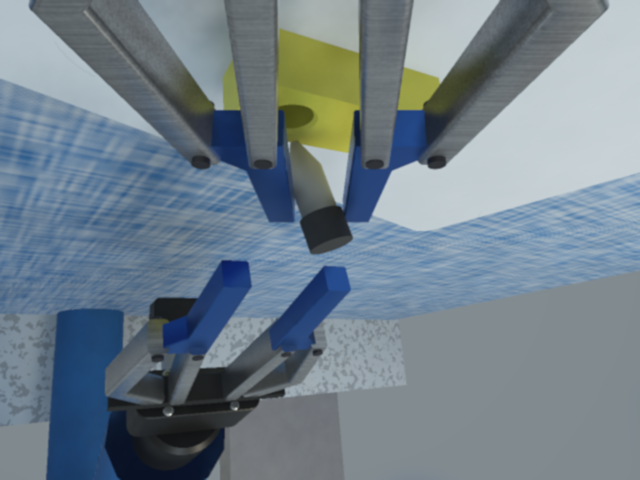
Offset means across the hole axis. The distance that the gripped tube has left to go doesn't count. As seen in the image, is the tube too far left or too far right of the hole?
Too far right
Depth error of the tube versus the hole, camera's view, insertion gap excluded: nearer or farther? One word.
farther
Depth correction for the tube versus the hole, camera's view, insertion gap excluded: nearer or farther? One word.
nearer
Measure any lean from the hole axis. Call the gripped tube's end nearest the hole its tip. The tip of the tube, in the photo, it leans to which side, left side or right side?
left
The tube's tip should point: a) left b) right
b
